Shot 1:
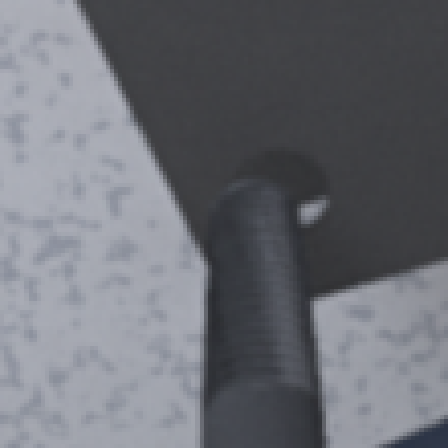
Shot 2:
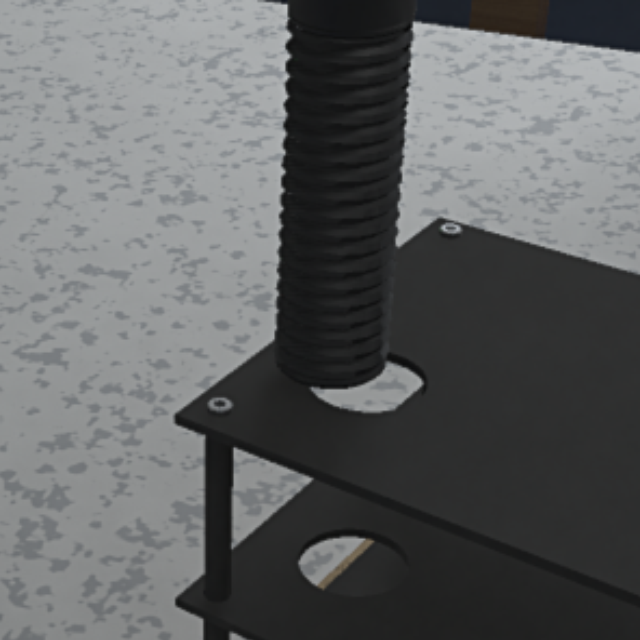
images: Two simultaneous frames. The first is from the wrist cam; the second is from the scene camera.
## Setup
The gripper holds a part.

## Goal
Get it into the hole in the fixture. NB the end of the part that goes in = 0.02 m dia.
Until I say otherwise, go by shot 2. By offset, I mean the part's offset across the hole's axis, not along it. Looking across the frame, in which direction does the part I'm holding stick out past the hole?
To the left.
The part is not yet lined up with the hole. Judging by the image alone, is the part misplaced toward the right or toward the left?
Toward the left
